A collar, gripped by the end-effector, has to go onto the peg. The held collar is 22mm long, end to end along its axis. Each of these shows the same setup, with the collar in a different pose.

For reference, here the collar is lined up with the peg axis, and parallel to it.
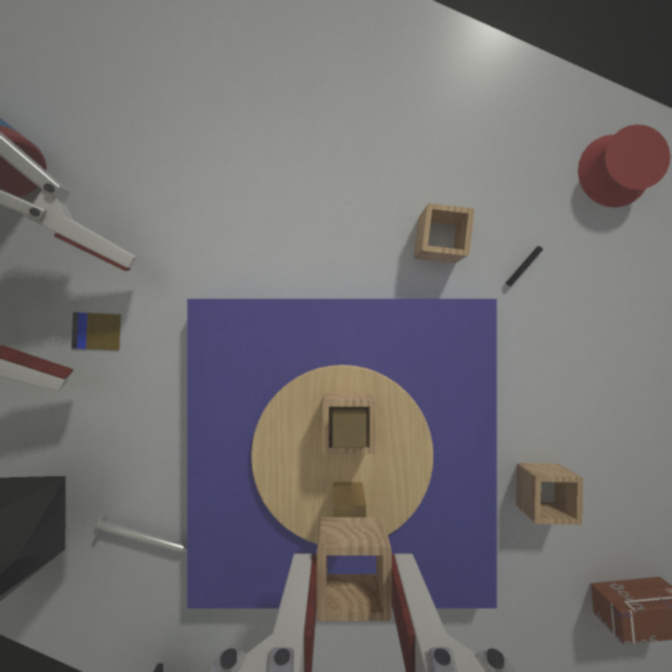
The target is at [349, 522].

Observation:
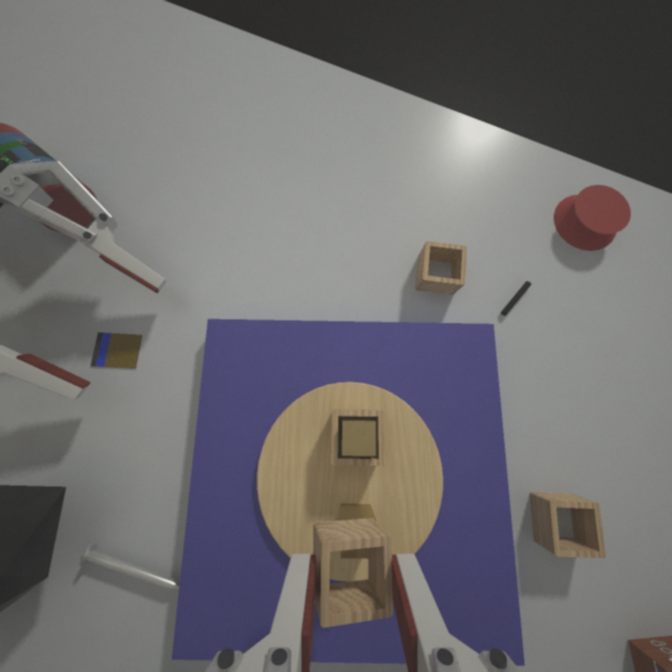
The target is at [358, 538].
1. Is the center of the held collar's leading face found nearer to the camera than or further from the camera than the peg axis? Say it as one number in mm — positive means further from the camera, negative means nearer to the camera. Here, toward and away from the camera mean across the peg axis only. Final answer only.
+1
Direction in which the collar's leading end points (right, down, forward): [-0.22, 0.16, 0.96]

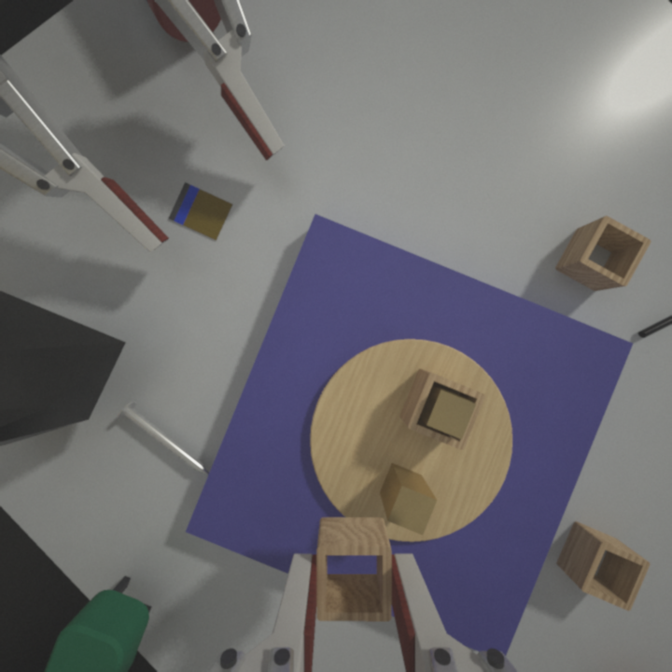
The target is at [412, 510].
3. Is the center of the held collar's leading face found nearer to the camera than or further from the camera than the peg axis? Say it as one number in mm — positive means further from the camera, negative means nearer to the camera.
+10
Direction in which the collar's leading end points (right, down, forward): [0.01, 0.00, 1.00]

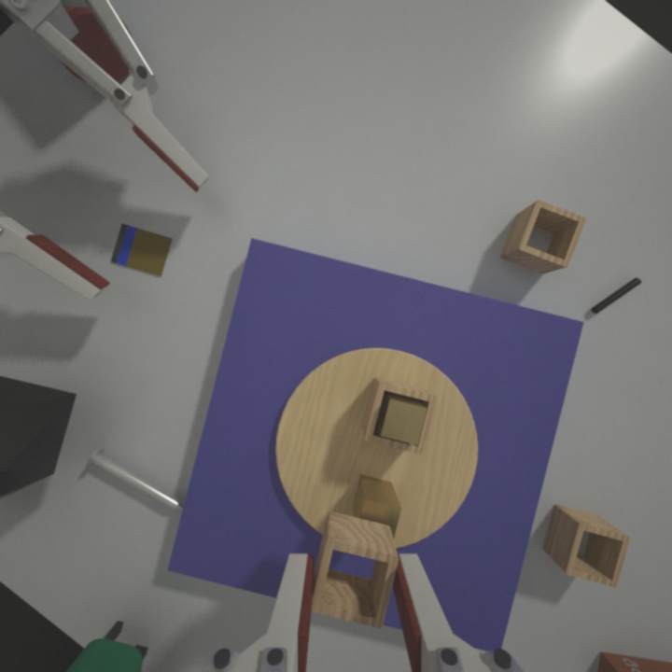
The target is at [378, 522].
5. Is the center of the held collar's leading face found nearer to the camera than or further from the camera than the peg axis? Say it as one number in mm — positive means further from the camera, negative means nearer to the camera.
+10
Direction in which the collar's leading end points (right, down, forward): [0.01, 0.00, 1.00]

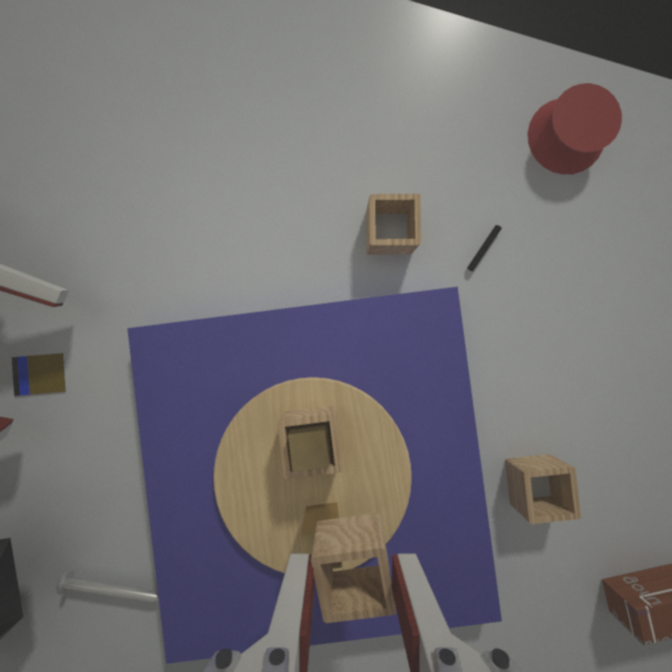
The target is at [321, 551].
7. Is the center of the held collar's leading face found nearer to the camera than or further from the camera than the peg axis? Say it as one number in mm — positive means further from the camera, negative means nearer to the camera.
-6
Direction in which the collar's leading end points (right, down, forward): [0.04, -0.12, 0.99]

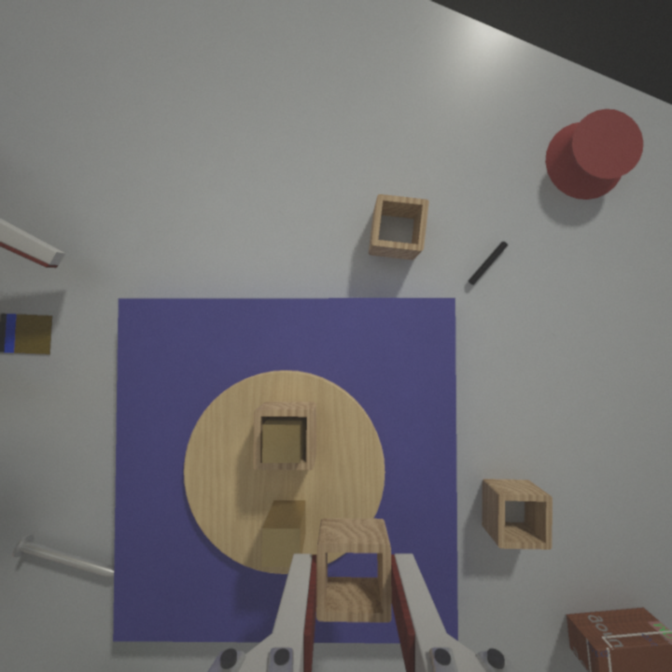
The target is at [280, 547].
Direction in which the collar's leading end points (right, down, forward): [0.02, 0.07, 1.00]

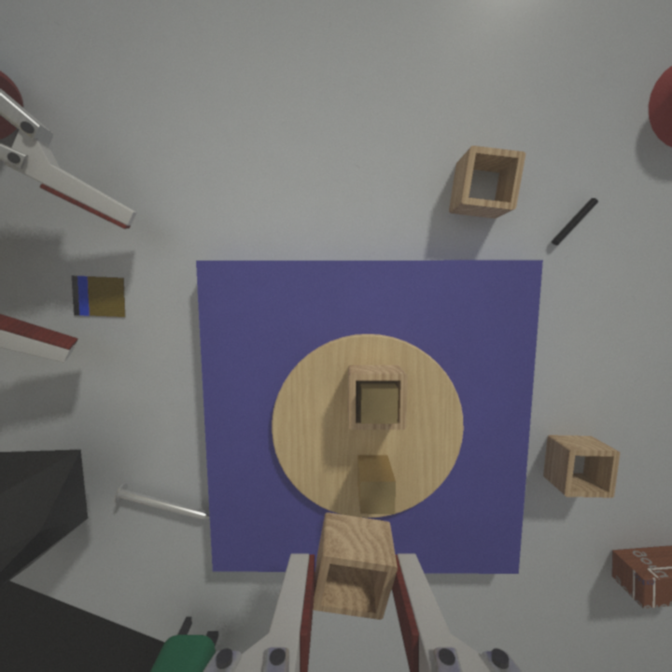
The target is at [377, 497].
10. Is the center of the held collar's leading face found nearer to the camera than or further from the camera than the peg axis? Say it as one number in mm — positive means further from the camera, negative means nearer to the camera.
+9
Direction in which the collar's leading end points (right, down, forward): [0.02, -0.28, 0.96]
